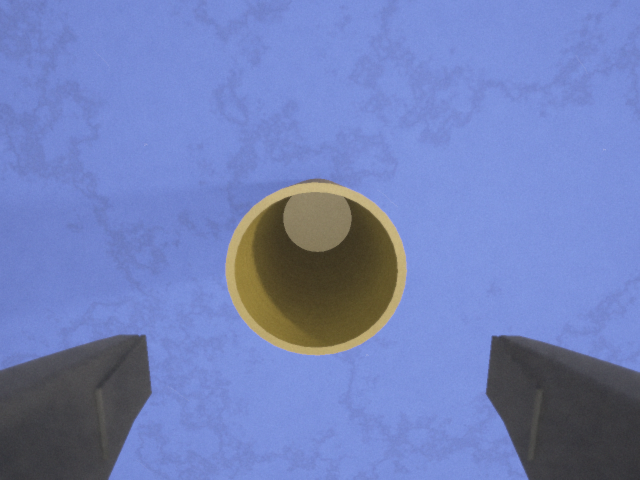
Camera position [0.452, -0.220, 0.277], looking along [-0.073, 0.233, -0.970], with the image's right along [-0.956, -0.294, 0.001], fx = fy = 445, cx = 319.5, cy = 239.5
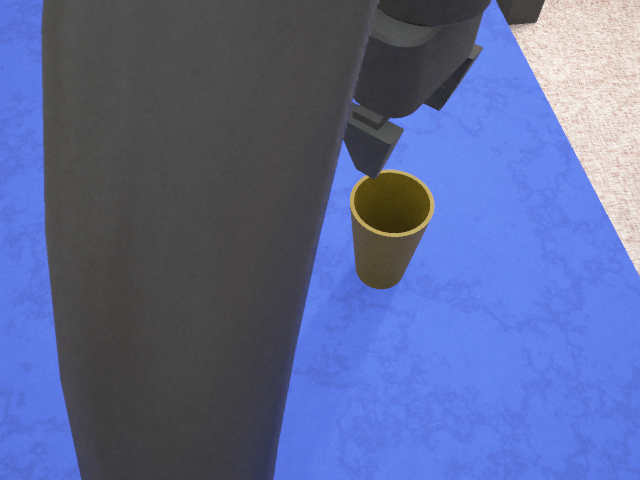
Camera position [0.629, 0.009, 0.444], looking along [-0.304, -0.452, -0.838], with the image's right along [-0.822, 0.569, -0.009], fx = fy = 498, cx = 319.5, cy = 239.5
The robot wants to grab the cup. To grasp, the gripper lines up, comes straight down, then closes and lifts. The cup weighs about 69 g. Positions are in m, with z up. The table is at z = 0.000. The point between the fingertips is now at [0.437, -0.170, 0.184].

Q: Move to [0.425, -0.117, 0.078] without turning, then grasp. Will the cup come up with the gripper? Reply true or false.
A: false

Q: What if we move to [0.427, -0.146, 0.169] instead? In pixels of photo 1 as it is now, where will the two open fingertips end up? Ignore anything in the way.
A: [186, 417] and [466, 417]

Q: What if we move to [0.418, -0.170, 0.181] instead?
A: [230, 377] and [555, 378]

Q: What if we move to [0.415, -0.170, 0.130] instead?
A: [266, 300] and [487, 300]
